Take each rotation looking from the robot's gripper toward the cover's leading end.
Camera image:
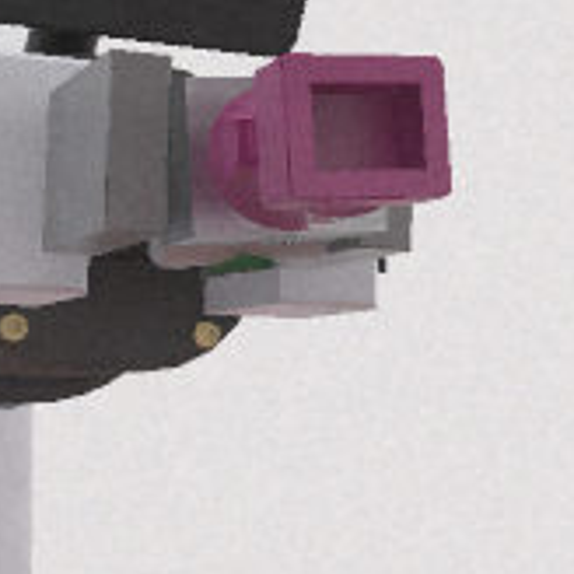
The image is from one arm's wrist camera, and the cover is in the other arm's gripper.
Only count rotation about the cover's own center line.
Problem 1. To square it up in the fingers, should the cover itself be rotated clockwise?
No
